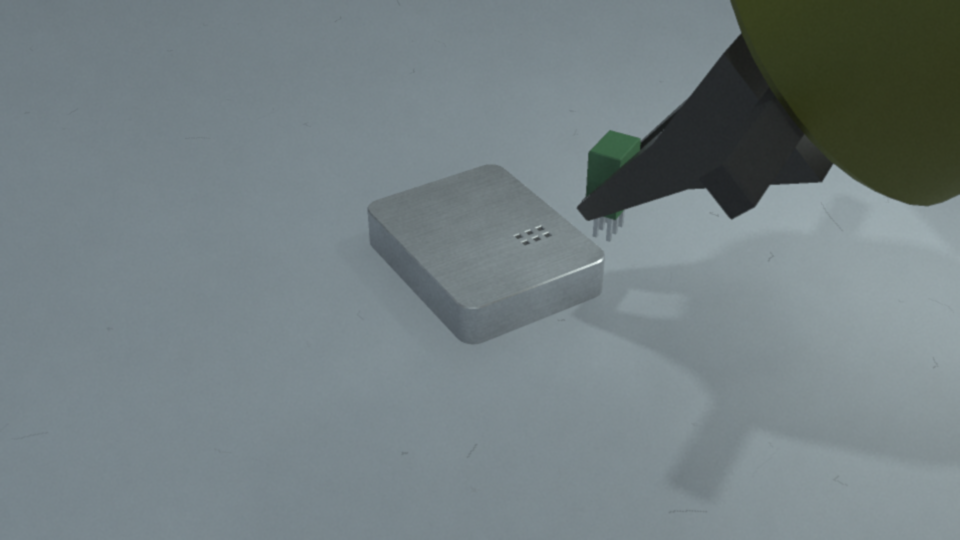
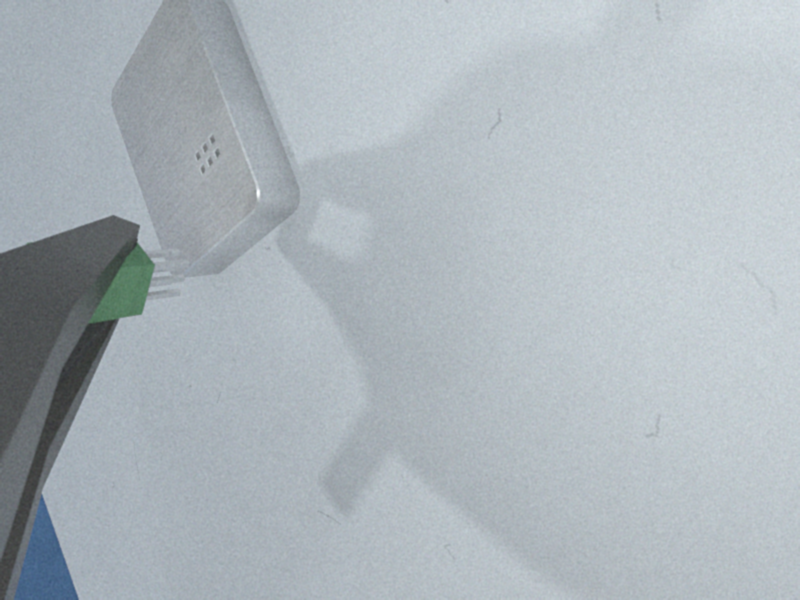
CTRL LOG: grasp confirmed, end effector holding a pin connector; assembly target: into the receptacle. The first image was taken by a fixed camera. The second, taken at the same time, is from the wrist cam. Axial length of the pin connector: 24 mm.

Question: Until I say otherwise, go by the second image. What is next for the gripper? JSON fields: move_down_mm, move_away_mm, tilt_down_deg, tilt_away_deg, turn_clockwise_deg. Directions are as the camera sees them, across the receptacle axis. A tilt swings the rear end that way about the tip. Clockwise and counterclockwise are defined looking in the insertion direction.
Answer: {"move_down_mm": -24.4, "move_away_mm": 15.4, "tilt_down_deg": 0, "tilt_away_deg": 0, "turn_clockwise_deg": 29}
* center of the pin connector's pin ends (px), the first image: (608, 230)
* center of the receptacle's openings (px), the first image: (533, 235)
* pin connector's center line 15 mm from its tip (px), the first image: (612, 178)
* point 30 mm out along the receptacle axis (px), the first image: (536, 137)
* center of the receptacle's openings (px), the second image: (206, 154)
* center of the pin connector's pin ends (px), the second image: (178, 272)
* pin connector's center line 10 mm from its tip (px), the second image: (125, 278)
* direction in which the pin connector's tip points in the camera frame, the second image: [0.60, -0.14, 0.78]
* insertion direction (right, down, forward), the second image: [0.60, -0.14, 0.78]
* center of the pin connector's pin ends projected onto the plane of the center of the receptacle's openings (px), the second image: (254, 264)
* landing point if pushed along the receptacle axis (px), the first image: (603, 288)
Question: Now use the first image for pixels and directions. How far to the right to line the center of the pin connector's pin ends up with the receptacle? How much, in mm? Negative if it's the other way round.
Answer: -19.0
